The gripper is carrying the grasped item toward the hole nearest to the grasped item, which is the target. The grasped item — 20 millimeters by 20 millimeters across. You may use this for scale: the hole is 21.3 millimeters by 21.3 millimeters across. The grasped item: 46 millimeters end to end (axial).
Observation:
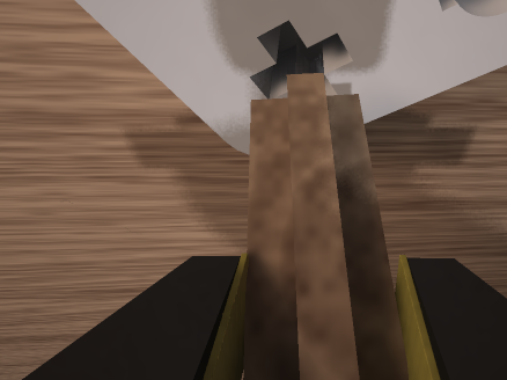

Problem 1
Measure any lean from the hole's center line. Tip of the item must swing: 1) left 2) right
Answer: 2
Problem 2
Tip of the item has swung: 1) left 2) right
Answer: 1
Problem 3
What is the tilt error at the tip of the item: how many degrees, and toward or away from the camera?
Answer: 18° toward the camera
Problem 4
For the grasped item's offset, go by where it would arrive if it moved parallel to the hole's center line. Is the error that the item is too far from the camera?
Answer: Yes
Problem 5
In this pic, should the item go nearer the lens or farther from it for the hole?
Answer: Nearer
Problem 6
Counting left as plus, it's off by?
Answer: -1.1 mm
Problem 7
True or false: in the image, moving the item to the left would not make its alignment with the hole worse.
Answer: True
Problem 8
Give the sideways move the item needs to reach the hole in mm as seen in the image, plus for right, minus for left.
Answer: -1.1 mm
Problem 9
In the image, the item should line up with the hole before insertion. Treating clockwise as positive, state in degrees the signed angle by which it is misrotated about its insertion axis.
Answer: +29°
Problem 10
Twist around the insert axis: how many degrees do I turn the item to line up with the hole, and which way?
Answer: 29°, counterclockwise
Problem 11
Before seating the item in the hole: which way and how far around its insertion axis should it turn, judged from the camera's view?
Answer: counterclockwise 29°
